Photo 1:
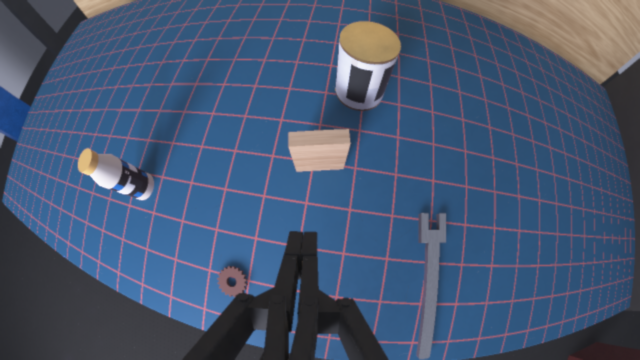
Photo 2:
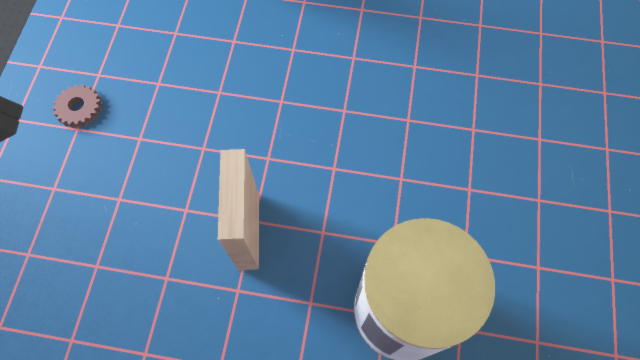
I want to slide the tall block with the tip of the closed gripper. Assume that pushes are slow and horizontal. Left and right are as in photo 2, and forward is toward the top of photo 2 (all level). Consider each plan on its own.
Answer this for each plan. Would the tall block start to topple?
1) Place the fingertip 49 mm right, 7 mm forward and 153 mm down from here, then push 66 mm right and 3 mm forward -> No
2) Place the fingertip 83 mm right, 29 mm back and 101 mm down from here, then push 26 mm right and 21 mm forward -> Yes
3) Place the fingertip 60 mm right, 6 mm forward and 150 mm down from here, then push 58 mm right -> No
